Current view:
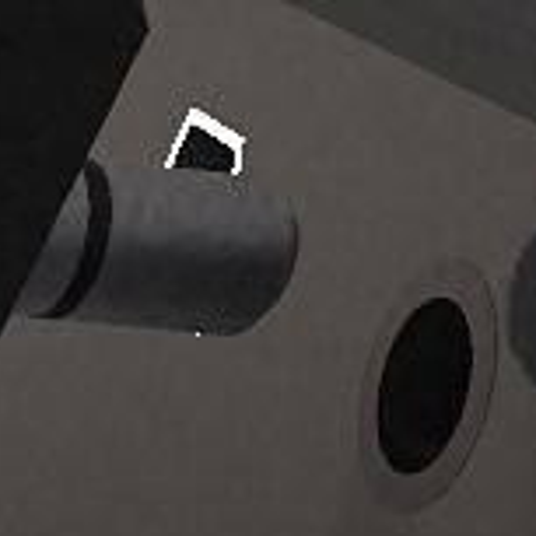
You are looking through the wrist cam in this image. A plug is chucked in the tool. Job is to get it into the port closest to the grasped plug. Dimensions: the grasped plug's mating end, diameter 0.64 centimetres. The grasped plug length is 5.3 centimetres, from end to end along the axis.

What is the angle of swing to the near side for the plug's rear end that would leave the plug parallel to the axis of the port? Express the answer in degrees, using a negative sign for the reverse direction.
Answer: -8

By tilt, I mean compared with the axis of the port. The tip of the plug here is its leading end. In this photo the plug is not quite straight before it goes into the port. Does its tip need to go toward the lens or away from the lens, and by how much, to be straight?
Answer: Toward the lens, 8°

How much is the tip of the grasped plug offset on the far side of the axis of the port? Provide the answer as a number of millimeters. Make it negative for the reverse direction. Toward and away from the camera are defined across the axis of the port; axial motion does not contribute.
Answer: 4

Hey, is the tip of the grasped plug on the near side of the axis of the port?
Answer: no

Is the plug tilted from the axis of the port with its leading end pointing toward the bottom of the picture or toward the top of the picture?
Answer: down

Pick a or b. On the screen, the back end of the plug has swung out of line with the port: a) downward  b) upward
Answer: b
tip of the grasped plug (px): (265, 259)
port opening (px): (423, 386)
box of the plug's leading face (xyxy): [232, 203, 299, 313]
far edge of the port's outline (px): (381, 382)
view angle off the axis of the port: 62°
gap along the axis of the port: 6 mm
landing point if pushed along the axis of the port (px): (399, 266)
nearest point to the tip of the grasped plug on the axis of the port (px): (286, 379)
